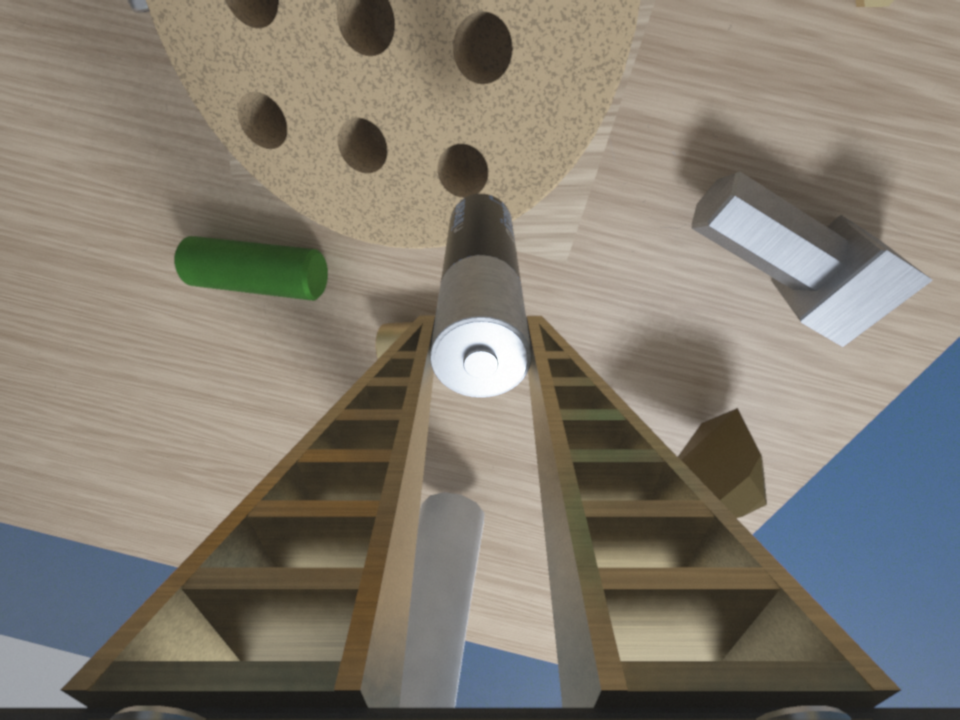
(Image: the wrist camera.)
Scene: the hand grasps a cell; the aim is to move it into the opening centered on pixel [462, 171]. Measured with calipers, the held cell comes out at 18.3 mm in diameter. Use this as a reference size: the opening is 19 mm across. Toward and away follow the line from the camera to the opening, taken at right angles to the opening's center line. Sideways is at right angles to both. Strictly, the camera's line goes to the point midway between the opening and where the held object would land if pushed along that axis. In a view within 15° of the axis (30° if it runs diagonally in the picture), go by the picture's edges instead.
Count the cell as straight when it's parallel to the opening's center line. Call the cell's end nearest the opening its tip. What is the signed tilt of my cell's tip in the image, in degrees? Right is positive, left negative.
-8°
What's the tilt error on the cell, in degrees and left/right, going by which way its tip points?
8° left
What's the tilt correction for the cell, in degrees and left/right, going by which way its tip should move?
8° right
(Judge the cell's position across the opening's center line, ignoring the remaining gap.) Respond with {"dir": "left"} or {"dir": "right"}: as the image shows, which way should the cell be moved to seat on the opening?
{"dir": "left"}
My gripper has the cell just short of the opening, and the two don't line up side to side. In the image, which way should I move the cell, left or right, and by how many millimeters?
Left, 13 mm
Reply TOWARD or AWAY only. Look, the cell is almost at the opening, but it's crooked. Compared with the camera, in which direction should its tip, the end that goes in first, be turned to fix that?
TOWARD
